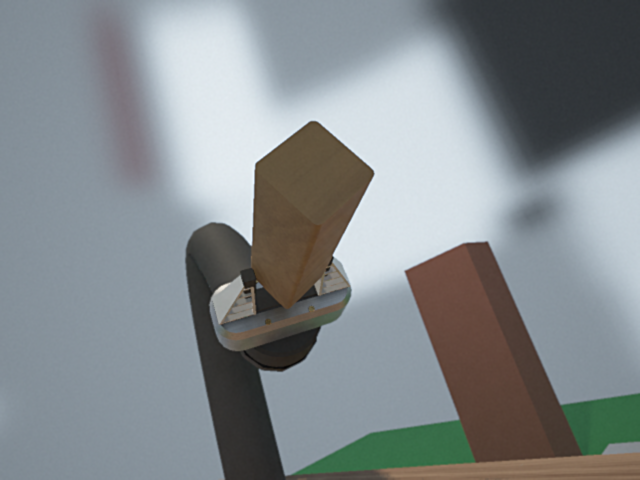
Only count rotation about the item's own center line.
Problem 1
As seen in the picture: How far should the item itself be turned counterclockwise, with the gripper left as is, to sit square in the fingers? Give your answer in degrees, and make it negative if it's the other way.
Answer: -28
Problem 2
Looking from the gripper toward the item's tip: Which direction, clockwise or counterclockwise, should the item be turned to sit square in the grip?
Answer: Counterclockwise
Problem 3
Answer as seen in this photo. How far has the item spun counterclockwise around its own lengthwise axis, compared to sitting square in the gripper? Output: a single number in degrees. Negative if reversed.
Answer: 28
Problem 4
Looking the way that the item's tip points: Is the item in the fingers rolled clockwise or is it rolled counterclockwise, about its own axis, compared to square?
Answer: Clockwise
